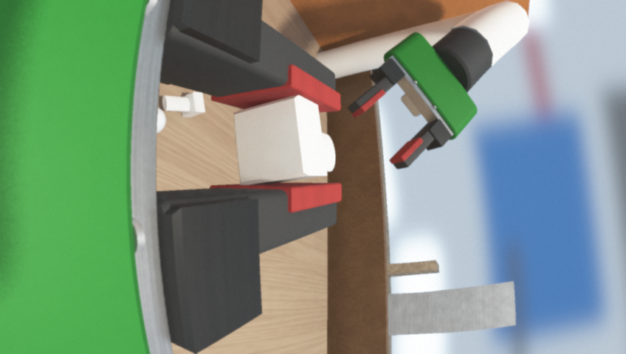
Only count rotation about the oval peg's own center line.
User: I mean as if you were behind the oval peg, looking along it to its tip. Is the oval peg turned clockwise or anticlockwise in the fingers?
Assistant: Anticlockwise
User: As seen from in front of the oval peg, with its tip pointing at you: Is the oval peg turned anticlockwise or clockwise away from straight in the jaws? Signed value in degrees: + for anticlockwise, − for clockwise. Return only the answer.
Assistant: -8
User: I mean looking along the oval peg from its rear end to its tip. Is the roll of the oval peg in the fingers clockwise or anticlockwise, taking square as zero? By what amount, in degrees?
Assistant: 8 degrees anticlockwise
